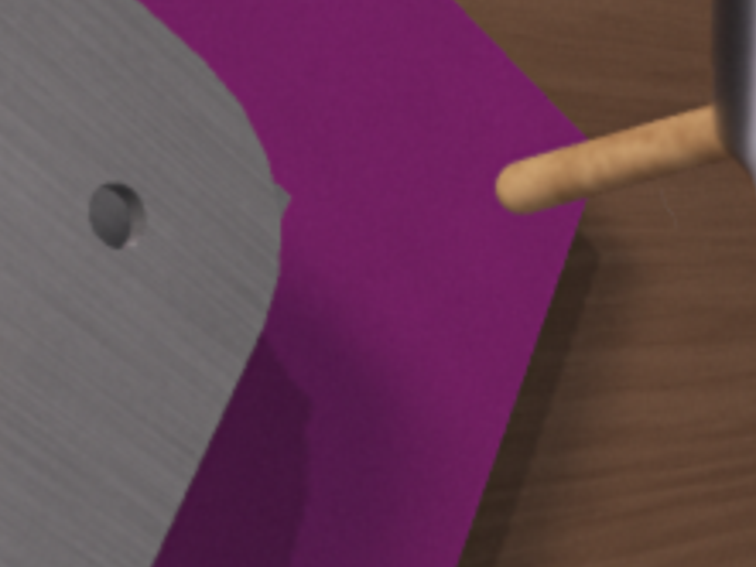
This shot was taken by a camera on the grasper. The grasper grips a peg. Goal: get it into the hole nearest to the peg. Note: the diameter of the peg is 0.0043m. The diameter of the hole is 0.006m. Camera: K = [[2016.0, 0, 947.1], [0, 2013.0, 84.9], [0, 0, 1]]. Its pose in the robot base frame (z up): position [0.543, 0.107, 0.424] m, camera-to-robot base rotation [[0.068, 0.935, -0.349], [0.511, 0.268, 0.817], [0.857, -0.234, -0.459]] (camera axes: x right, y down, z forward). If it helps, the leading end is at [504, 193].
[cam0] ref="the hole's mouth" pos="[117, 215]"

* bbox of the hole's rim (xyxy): [88, 182, 146, 249]
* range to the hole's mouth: 19.1 cm
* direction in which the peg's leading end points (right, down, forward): [-0.84, 0.24, 0.48]
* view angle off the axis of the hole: 40°
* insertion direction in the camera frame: [-0.86, 0.23, 0.46]
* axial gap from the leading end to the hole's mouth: 37.4 mm
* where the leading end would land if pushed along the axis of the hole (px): [189, 280]
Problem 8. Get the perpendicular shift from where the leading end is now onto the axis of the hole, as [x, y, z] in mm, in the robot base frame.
[-4.3, -8.0, 0.0]
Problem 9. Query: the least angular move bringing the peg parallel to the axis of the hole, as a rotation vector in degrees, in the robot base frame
[-2, 0, 0]
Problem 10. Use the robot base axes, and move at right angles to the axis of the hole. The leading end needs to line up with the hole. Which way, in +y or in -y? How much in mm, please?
-y, 8.0 mm
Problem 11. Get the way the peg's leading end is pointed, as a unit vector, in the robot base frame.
[-0.01, 0.03, -1.00]
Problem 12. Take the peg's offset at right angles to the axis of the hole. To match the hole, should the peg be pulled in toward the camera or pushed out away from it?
Pulled in
